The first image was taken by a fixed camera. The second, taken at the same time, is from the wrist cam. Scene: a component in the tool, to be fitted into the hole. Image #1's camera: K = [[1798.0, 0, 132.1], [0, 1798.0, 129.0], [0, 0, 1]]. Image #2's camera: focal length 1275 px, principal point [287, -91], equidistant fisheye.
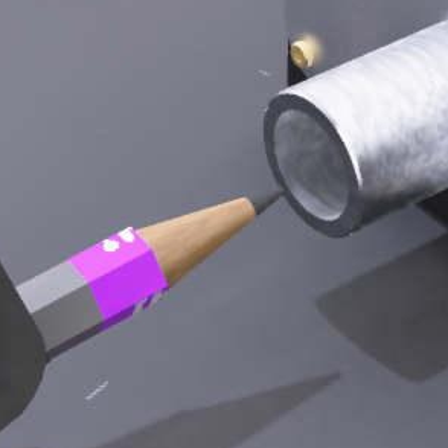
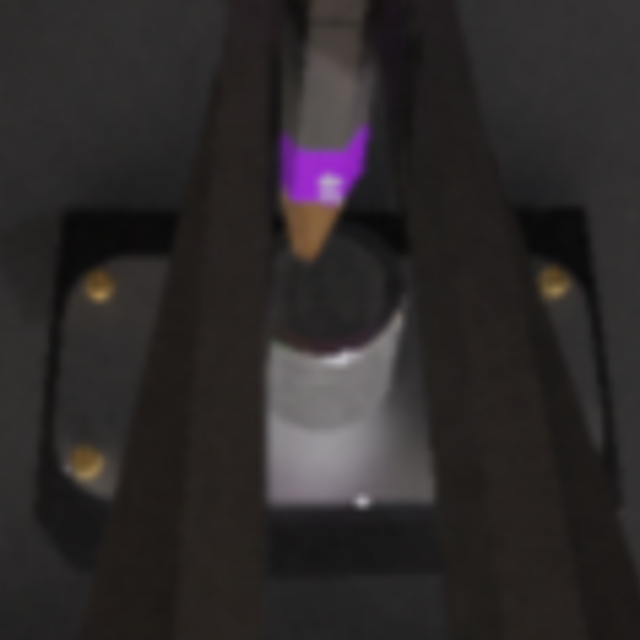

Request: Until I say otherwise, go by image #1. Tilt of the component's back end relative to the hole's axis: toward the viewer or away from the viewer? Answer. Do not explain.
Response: away
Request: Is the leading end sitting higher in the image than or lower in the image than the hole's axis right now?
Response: lower
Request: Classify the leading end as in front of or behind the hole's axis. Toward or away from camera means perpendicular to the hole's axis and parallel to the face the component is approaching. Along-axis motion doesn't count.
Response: in front
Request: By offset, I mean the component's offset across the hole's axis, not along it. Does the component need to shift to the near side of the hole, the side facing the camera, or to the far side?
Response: far
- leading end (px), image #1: [282, 190]
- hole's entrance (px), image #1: [310, 165]
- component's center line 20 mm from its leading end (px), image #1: [157, 257]
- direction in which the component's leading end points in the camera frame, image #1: [0.84, -0.43, 0.32]
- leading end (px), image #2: [303, 270]
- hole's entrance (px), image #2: [325, 287]
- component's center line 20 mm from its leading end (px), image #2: [314, 179]
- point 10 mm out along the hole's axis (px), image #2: [327, 255]
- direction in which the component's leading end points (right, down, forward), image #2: [-0.05, 0.76, 0.65]
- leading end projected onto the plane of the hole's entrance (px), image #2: [303, 293]
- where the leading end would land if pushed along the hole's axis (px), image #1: [324, 170]
